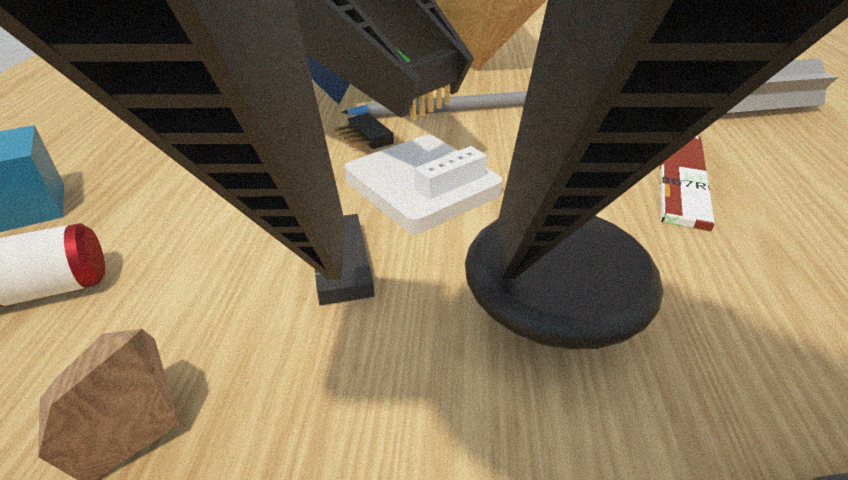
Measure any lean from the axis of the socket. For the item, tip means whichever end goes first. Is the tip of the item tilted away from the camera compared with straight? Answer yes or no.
no
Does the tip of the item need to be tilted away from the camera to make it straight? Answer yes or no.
yes
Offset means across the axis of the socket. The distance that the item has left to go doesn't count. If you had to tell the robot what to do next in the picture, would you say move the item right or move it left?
I'd say move it right.
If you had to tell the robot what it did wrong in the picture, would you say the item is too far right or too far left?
I'd say it's too far left.
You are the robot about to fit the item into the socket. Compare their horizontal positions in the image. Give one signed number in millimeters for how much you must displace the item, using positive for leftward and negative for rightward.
-8.8 mm
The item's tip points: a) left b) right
b
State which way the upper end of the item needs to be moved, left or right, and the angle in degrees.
Right, 3 degrees
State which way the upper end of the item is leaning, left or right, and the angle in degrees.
Left, 3 degrees
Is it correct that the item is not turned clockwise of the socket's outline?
Yes
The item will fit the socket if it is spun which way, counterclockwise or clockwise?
clockwise
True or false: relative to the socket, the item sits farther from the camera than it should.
True
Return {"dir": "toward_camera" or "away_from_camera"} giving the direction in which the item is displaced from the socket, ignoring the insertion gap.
{"dir": "away_from_camera"}
